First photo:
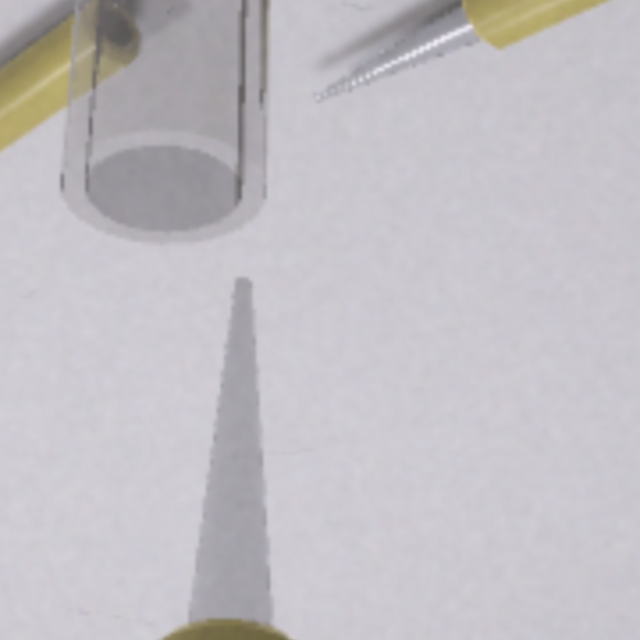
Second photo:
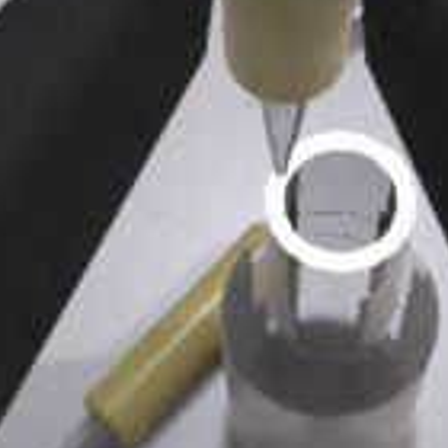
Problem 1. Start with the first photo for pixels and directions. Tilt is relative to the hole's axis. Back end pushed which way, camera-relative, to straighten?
Away from the camera.

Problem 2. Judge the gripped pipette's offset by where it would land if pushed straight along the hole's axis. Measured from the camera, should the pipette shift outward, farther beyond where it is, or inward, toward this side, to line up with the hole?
Outward

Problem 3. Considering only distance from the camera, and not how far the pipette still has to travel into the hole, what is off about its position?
It is too close to the camera

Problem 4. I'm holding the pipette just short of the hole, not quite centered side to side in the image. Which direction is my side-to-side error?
Rightward.

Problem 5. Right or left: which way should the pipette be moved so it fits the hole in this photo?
left

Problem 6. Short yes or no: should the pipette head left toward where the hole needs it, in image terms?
Yes
